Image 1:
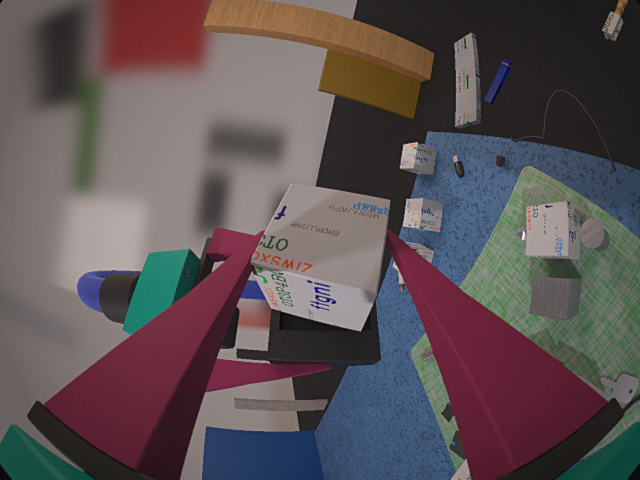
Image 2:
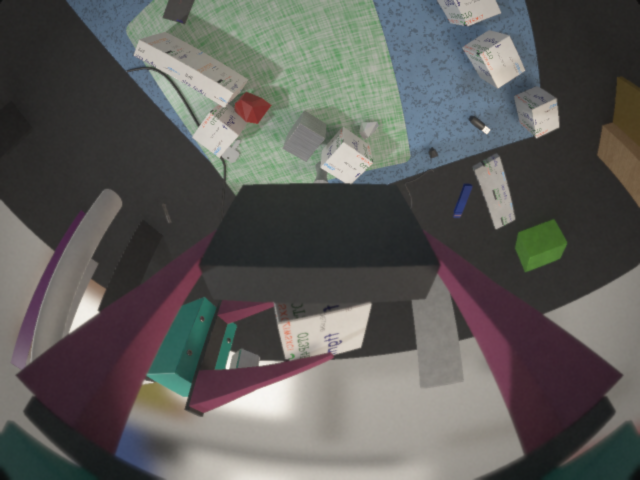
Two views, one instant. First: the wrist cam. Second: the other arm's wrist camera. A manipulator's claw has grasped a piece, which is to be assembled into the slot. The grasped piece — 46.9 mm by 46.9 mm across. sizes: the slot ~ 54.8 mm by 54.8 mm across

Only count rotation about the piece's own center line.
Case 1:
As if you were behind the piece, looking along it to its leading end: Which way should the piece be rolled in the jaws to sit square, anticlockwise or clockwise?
Anticlockwise
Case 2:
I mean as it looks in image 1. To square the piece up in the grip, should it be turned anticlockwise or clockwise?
Anticlockwise
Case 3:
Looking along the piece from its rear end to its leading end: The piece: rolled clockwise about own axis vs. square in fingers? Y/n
Yes
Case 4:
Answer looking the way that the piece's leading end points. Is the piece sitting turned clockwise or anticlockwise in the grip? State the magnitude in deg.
Clockwise, 15°
